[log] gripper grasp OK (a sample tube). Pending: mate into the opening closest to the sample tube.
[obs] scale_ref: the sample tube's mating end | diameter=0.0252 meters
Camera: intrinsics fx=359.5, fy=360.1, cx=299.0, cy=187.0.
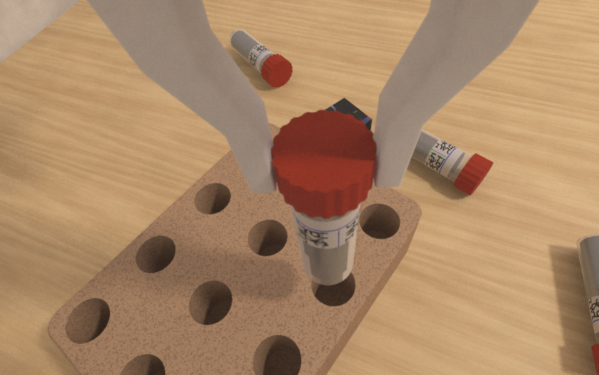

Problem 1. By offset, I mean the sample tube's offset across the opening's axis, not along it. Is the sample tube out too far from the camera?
No

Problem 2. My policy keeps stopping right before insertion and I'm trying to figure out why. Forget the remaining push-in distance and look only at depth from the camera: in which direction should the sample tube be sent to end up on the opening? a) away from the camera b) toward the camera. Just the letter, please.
a

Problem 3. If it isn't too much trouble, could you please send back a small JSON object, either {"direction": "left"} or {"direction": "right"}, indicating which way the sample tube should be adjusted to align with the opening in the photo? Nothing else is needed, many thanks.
{"direction": "right"}

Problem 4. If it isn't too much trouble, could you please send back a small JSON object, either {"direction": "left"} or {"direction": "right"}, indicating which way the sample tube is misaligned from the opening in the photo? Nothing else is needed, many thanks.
{"direction": "left"}

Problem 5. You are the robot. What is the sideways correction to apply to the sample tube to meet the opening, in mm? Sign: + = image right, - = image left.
+2.6 mm
